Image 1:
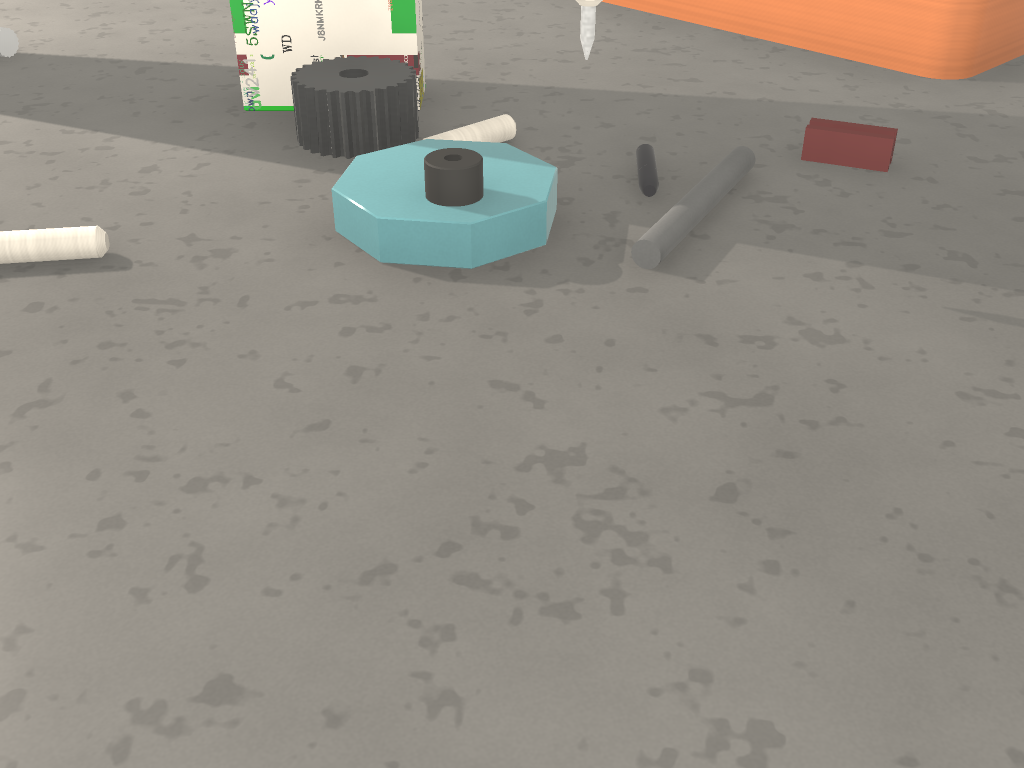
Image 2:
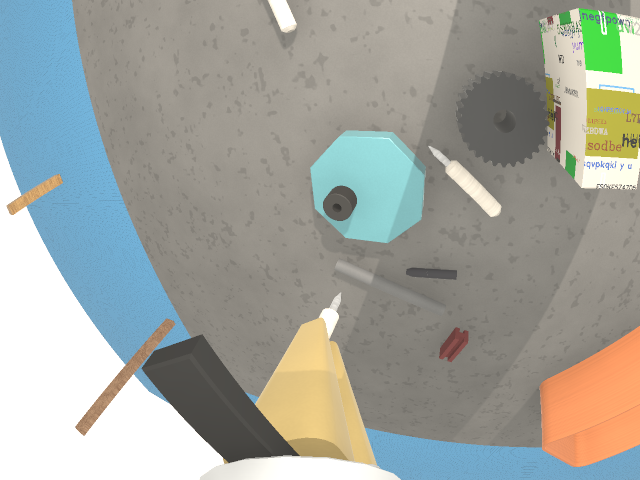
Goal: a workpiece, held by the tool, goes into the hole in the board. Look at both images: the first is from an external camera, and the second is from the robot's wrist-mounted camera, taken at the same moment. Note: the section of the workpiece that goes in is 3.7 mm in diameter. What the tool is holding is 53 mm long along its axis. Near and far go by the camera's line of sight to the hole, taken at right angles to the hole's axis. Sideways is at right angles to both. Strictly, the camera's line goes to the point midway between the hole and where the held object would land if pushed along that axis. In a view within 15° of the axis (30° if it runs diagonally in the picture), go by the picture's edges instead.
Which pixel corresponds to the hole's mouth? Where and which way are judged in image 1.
(453, 157)

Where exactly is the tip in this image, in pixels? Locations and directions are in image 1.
(586, 59)

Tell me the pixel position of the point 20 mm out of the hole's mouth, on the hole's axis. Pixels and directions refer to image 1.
(451, 84)

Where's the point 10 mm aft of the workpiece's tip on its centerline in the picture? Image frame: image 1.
(588, 20)

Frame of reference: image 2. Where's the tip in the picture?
(340, 292)

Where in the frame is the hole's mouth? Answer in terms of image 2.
(336, 207)

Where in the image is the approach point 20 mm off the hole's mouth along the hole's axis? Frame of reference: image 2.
(323, 227)

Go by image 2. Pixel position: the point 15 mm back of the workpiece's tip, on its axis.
(331, 313)

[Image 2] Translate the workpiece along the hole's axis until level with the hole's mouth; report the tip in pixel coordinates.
(354, 262)

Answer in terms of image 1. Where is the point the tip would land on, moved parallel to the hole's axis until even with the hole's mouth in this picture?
(583, 153)

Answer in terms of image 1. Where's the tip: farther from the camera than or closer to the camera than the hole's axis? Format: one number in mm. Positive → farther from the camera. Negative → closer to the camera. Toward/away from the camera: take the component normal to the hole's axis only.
3.2

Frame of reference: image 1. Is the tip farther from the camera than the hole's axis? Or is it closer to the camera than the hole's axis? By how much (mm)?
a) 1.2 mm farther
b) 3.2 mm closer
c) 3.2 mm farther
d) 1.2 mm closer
c
